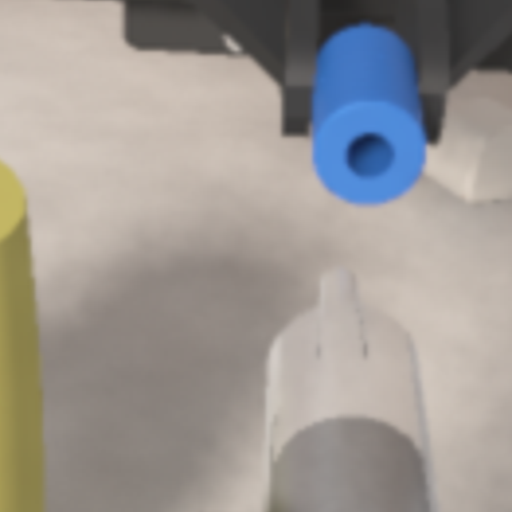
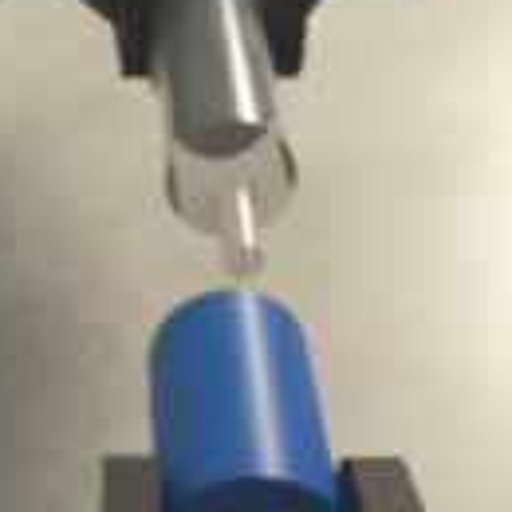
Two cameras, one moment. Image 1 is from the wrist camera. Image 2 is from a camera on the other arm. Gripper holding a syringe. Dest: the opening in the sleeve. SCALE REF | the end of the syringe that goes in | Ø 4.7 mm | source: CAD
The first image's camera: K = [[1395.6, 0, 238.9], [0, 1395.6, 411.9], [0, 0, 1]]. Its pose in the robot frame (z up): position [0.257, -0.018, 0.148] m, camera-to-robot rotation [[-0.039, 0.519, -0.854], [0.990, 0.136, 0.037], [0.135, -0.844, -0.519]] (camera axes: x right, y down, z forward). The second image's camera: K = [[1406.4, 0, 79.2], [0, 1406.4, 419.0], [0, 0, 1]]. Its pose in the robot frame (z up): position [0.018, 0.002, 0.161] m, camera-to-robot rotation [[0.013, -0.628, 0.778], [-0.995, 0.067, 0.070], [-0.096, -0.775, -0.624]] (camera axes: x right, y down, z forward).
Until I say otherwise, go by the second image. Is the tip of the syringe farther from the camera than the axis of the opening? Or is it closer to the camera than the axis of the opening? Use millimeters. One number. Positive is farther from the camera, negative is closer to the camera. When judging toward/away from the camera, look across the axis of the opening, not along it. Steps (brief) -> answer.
The second image: tip at [244, 262], opening at [227, 355]
The first image: tip at [338, 284], opening at [369, 155]
Let g be the gap along the axis, d the offset away from the second image's camera, and s the offset to the right in the second image
s ≈ 2.6 mm
In the second image it looks 8.5 mm out along the axis: 0.54 g - 0.84 d + 0.02 s = 8.5
In the first image it looks 12.4 mm out along the axis: 0.42 g + 0.86 d - 0.3 s = 12.4
Solving: g = 22.4 mm, d = 4.4 mm
Answer: +4.4
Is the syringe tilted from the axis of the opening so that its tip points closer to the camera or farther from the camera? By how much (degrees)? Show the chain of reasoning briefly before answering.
Tip at [244, 262]
50 mm back along its center line: [210, 51]
If it were straight, that would be at [213, 65]
The difference has a component of 14.6 px closer to the camera
At about 7.79 px/mm, that's 14.6 / 7.79 = 1.9 mm
Its tail end leans asin(1.9 / 50) = 2° that way, so its tip points farther from the camera
Answer: 2° farther
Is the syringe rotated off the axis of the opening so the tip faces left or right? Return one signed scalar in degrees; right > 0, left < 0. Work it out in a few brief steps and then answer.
Tip at [244, 262]
50 mm back along its center line: [210, 51]
If it were straight, that would be at [213, 65]
The difference has a component of 1.6 px left
At about 8.2 px/mm, that's 1.6 / 8.2 = 0.2 mm
Its tail end leans asin(0.2 / 50) = 0° that way
Answer: 0
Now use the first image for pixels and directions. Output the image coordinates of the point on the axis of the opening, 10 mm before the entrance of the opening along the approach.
[372, 195]
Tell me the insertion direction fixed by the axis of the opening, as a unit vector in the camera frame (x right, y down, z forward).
[0.05, -0.57, 0.82]
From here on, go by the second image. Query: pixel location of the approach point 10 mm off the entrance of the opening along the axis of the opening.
[219, 292]
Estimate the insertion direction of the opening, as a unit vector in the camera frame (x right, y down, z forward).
[-0.02, 0.58, -0.82]
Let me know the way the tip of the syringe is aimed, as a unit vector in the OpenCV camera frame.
[-0.01, 0.61, -0.80]
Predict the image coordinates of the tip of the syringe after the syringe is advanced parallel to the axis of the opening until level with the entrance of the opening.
[266, 396]
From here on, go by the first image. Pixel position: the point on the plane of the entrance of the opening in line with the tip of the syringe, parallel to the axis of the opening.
[336, 186]
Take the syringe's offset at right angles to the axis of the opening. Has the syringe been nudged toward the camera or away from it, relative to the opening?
Away from it
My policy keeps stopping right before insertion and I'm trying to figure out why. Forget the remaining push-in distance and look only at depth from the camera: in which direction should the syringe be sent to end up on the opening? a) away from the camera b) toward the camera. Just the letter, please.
b
